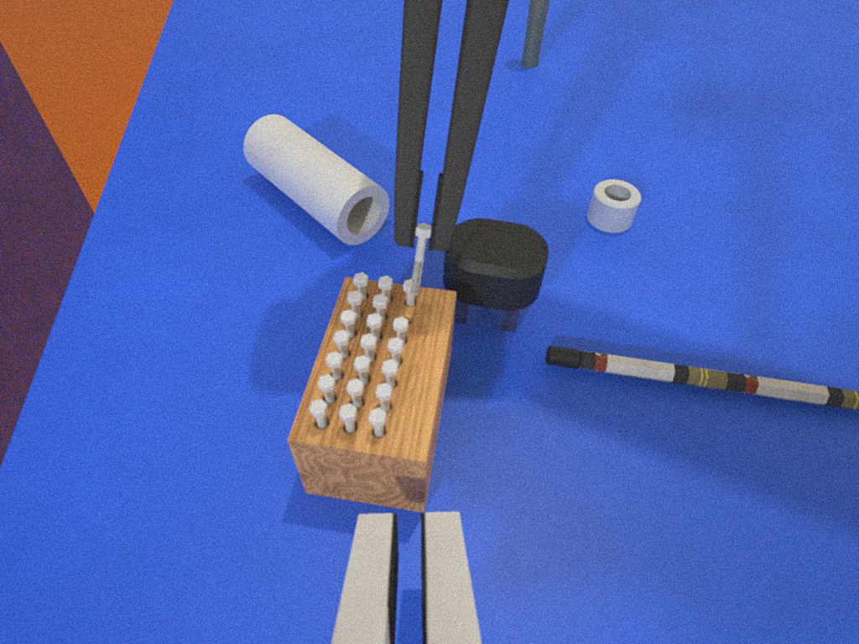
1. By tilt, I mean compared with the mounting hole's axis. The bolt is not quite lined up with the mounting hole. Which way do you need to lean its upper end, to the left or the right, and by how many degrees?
To the left, 7°
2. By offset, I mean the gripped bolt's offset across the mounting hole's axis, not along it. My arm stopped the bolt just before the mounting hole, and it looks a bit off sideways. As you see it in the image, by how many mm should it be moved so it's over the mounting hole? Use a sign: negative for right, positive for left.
+3.0 mm
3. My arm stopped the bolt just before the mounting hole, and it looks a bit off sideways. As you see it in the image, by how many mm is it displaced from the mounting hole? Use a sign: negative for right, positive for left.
-3.0 mm
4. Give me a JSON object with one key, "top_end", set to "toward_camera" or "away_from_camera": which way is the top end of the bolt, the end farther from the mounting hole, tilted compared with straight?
{"top_end": "away_from_camera"}
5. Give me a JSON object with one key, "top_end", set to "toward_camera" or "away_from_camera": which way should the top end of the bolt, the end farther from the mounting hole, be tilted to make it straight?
{"top_end": "toward_camera"}
